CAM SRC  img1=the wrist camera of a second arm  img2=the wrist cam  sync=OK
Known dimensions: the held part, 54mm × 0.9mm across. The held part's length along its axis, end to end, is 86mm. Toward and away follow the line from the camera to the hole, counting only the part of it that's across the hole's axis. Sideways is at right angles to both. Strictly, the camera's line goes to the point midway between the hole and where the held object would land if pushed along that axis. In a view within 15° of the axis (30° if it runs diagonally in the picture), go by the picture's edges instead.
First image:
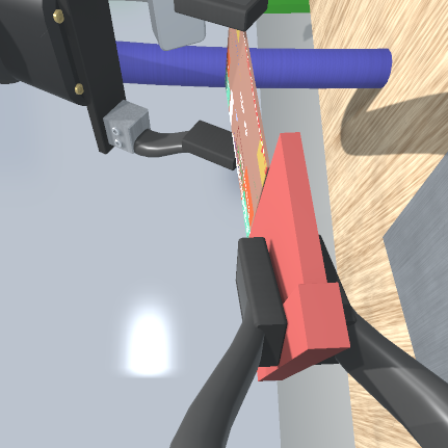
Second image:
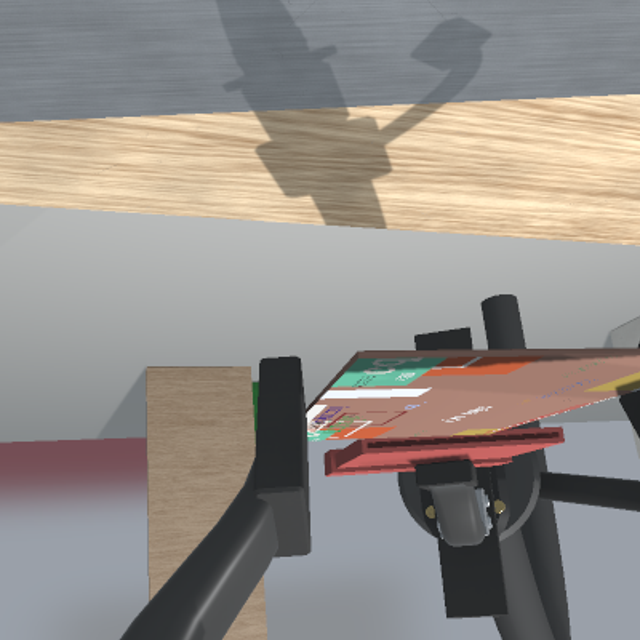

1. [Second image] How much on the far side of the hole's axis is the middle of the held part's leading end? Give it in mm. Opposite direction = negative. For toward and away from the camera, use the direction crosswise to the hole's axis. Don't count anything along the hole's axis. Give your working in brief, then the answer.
The second image: tip at (387, 436), hole at (466, 439)
The first image: tip at (257, 212), hole at (268, 197)
Let g be the gap along the axis, d the offset away from the second image's camera, and s the offset downward in the second image
s ≈ -9.0 mm
In the second image it looks -17.7 mm out along the axis: 0.41 g + 0.91 d + 0.06 s = -17.7
In the first image it looks -4.4 mm out along the axis: 0.88 g + 0.4 d + 0.26 s = -4.4
Solving: g = 7.8 mm, d = -22.4 mm
So: -22.4
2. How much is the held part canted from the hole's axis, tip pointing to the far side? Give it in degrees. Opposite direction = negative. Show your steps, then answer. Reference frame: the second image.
If it were straight, the held part would be seen about 18° from end-on
It's seen about 17° from end-on
Its back end leans 18 - 17 = 1° to the near side, so its tip points to the far side
So: 1
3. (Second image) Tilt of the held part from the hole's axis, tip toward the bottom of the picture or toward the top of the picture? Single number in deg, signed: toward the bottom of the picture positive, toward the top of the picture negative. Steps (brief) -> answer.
Tip at (387, 436)
50 mm back along its center line: (462, 402)
If it were straight, that would be at (463, 393)
The difference has a component of 7.3 px toward the bottom of the picture
At about 5.74 px/mm, that's 7.3 / 5.74 = 1.3 mm
Its back end leans asin(1.3 / 50) = 1° that way, so its tip points toward the top of the picture
So: -1
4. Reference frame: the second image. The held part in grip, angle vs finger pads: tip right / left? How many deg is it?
left, 11°
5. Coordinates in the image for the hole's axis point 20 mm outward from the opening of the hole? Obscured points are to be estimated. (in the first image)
(260, 139)
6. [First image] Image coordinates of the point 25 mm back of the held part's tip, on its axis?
(247, 152)
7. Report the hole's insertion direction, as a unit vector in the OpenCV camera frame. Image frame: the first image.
[0.04, 0.92, -0.38]
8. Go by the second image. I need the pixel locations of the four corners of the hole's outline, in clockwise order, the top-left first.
(369, 442), (556, 432), (557, 437), (370, 448)
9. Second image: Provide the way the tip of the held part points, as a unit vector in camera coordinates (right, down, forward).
[-0.17, 0.22, 0.96]
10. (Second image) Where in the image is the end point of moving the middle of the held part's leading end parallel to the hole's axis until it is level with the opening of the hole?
(379, 440)
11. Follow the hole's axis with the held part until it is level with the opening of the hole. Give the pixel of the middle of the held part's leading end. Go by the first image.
(259, 232)
